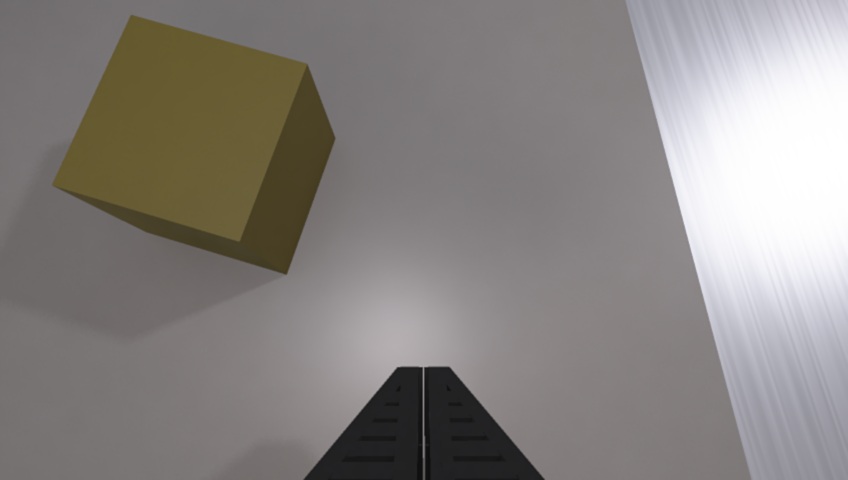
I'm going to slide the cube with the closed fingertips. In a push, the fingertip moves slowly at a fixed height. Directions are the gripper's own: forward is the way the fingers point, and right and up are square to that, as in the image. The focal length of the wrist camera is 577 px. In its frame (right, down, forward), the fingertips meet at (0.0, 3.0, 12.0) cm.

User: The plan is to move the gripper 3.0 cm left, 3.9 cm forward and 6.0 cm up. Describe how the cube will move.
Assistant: It slides, and turns counterclockwise by about 25° (seen from above).
